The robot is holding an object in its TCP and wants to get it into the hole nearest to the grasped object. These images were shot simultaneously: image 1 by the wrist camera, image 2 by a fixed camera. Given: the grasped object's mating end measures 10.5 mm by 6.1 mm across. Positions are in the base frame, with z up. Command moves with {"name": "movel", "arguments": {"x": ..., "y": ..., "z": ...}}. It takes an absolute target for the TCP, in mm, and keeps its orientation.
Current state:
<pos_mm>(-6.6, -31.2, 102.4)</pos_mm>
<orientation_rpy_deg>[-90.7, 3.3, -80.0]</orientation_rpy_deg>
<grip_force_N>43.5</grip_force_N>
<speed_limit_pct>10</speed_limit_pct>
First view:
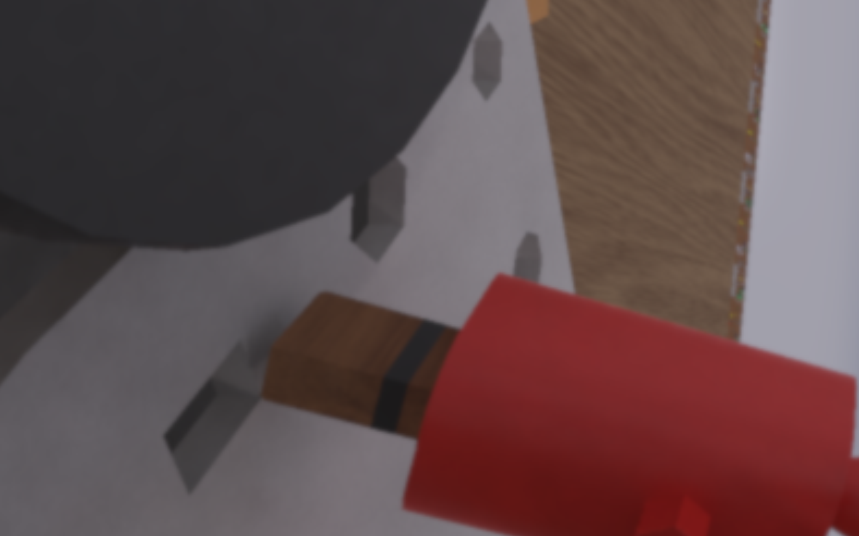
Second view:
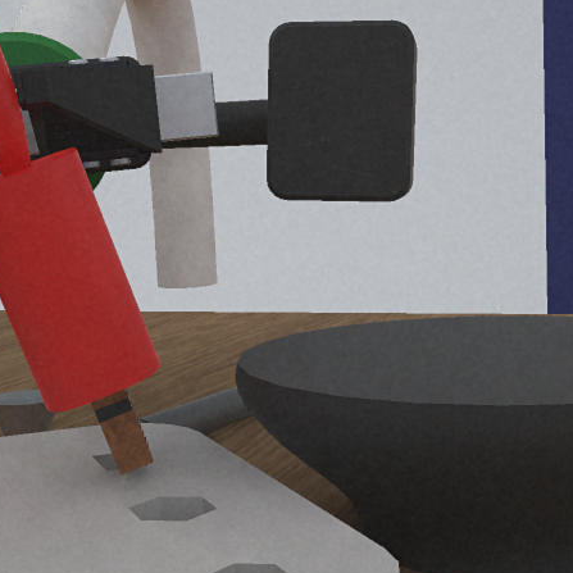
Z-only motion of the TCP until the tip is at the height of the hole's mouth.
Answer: {"name": "movel", "arguments": {"x": -6.6, "y": -31.2, "z": 100.1}}
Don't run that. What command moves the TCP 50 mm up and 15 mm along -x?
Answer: {"name": "movel", "arguments": {"x": -21.6, "y": -31.2, "z": 152.4}}
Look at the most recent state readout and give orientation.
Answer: [-90.7, 3.3, -80.0]
